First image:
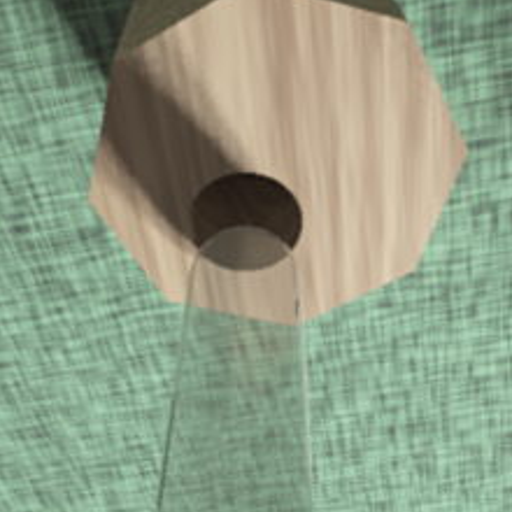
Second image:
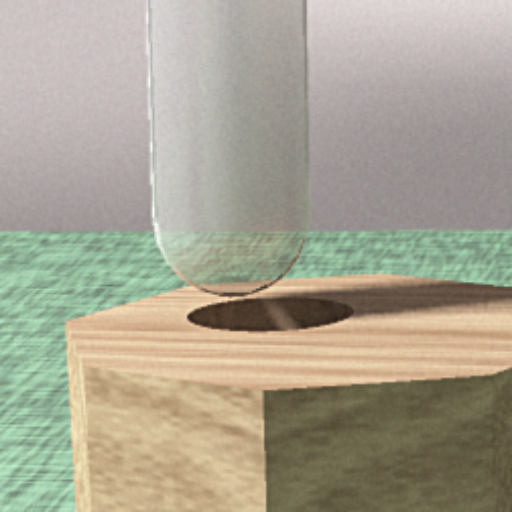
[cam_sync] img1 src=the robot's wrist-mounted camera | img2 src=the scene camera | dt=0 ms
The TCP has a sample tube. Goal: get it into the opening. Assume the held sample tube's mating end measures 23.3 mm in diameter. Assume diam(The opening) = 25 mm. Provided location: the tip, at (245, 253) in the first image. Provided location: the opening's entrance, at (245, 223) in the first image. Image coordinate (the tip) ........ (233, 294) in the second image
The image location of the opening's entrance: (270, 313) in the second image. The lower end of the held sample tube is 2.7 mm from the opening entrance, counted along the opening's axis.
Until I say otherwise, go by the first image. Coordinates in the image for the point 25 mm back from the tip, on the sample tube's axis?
(242, 323)
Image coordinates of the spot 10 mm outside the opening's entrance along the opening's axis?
(246, 248)
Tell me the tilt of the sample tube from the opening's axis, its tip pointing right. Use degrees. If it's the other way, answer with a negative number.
2
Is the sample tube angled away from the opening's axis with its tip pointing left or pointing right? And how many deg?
2 degrees right
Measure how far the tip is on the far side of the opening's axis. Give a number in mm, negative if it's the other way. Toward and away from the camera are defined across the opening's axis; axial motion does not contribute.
6
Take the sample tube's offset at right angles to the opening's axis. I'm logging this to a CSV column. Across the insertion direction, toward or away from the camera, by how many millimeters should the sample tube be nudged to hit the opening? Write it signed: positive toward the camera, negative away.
6
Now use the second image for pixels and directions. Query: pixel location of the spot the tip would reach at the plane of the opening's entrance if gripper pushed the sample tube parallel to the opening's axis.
(233, 312)
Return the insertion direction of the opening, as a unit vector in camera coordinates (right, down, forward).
[0.04, 0.96, 0.29]
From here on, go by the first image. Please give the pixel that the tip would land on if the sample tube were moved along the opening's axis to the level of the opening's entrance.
(245, 246)
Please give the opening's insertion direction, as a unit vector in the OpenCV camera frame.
[-0.03, -0.57, 0.82]
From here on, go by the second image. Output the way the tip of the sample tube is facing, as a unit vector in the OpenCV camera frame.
[0.02, 0.97, 0.25]
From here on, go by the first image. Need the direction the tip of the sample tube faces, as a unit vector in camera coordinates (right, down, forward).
[0.01, -0.57, 0.82]
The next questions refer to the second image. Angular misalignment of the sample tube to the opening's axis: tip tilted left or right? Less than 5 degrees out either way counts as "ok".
ok
